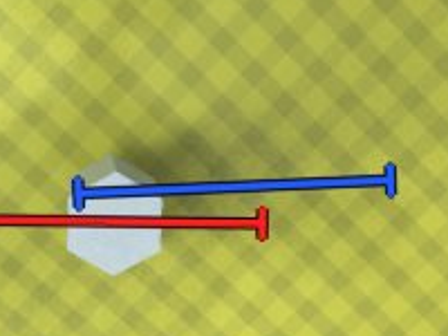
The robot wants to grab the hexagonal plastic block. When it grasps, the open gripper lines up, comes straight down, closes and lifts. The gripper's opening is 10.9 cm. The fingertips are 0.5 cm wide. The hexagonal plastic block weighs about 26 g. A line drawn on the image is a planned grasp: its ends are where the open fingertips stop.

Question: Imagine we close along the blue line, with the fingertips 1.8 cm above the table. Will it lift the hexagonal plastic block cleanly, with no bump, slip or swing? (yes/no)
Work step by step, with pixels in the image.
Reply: Open fingertips: (78, 193) and (390, 180)
Way in: a finger hits the hexagonal plastic block at (78, 210).
Answer: no
